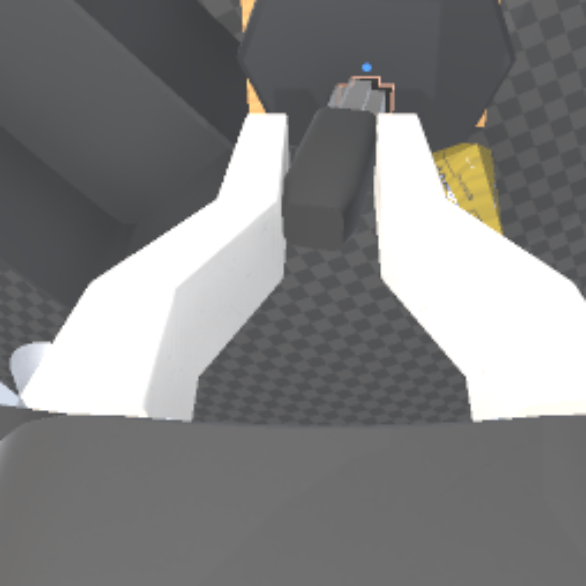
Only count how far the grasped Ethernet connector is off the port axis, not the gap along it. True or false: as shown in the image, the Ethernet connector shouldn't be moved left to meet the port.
True

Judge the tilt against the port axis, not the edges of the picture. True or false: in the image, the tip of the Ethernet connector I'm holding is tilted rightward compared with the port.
True

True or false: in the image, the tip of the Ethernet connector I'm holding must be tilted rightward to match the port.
False

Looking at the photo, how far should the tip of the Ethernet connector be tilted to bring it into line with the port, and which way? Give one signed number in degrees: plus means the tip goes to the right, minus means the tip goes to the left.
-13°
